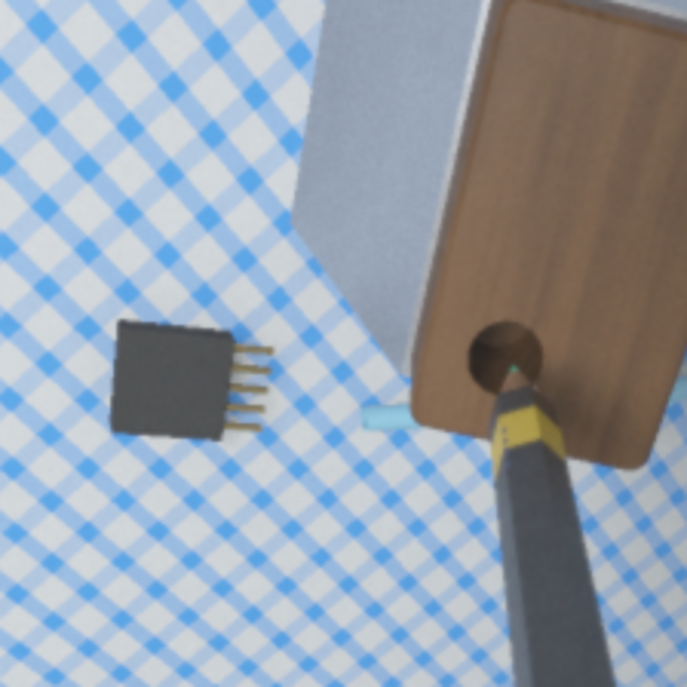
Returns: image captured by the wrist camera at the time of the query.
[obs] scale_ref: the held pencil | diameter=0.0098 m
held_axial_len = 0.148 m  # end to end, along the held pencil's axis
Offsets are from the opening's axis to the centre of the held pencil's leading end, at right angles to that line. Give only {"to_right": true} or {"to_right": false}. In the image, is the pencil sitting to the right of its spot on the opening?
{"to_right": true}
